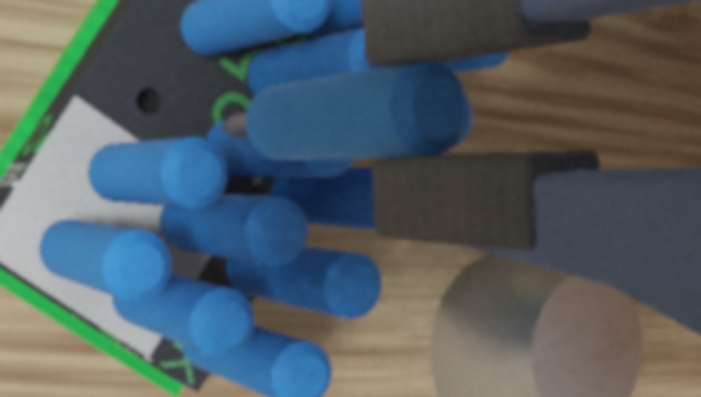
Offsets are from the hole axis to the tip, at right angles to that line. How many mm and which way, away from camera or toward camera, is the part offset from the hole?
1.7 mm toward the camera.
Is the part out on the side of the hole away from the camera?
No
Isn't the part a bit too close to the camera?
Yes
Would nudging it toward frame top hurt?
No
